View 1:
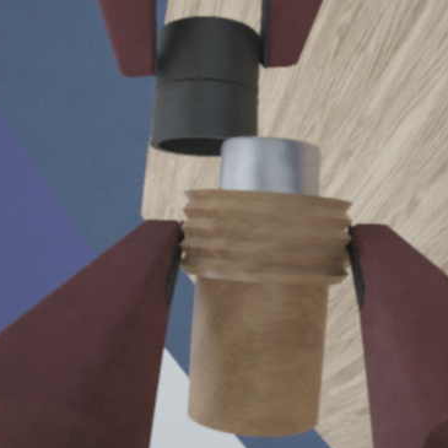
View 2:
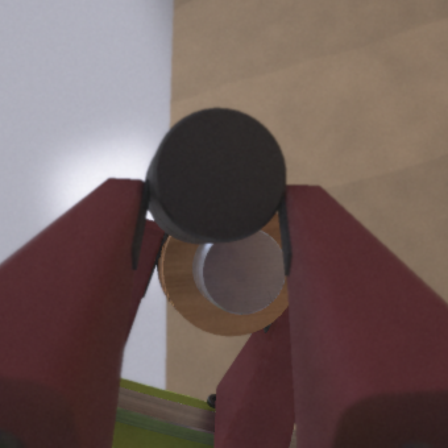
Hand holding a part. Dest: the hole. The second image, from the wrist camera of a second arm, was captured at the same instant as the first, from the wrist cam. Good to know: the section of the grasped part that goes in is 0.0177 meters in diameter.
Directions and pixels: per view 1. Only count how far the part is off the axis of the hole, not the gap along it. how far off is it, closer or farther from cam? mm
closer, 13.5 mm
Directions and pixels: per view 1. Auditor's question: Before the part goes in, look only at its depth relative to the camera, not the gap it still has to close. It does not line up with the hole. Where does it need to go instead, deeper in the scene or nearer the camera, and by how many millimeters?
Deeper in the scene, 13.5 mm
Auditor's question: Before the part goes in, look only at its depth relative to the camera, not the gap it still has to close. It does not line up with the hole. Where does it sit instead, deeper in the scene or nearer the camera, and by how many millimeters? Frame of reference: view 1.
Nearer the camera, 13.5 mm
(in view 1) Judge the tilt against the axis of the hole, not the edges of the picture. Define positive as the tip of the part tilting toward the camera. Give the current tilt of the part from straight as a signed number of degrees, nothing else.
2
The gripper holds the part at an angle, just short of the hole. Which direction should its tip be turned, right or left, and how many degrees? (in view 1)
Left, 3 degrees
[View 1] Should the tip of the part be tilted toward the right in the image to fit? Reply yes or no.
no
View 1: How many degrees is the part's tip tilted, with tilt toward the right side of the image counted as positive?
3°
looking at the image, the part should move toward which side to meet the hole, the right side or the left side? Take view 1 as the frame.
the left side
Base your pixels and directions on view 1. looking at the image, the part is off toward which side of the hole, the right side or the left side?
the right side
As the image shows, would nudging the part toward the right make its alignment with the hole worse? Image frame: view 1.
Yes
